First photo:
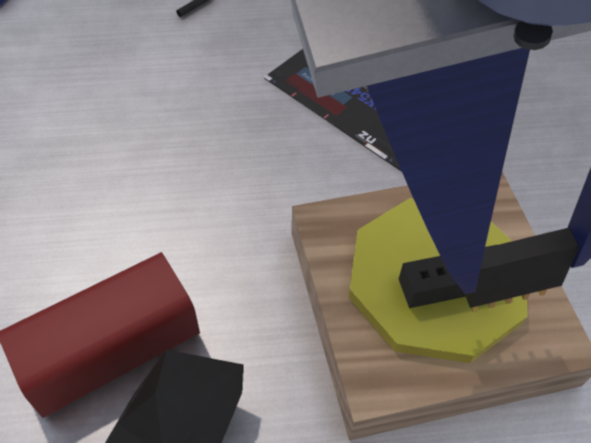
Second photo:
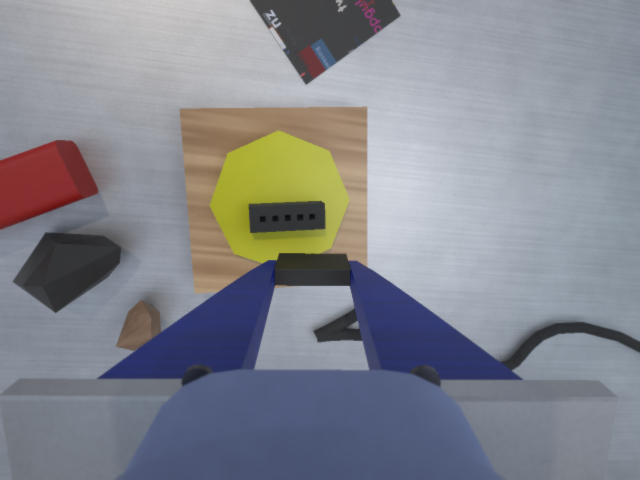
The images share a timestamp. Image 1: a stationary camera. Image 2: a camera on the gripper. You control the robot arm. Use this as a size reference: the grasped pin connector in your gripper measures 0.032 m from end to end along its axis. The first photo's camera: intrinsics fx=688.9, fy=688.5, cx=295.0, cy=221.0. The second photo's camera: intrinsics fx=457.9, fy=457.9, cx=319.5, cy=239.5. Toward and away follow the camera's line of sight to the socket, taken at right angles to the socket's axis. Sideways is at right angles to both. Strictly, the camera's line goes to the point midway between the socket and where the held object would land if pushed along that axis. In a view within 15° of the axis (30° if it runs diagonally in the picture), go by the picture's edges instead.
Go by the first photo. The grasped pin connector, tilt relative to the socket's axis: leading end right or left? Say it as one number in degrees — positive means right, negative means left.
6
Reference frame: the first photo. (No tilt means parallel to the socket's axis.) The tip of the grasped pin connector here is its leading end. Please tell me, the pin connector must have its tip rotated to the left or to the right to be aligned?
To the left.
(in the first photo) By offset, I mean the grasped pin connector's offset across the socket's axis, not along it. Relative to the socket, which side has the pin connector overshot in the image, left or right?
Right
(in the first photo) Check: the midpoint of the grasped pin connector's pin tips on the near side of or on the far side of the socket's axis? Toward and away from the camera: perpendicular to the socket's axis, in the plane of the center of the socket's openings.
near side
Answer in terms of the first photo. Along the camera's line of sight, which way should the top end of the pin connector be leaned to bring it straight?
Away from the camera
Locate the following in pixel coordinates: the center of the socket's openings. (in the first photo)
(456, 268)
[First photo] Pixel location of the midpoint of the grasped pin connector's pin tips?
(507, 301)
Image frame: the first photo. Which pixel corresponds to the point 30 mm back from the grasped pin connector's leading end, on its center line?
(523, 251)
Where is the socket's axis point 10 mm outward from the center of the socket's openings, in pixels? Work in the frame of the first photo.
(463, 250)
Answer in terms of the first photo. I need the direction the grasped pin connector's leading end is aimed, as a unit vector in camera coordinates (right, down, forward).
[0.13, 0.52, 0.84]
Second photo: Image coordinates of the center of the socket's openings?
(287, 218)
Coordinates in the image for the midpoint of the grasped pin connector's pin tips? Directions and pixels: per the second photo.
(312, 254)
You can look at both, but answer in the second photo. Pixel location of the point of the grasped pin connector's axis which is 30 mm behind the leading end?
(312, 276)
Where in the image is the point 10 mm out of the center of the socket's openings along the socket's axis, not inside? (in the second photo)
(290, 222)
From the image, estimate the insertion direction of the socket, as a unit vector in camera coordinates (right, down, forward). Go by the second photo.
[-0.17, -0.20, 0.97]
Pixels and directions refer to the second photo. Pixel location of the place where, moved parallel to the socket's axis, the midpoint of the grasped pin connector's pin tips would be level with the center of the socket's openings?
(311, 253)
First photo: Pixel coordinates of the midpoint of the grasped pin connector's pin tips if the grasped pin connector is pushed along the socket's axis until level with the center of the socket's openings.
(505, 305)
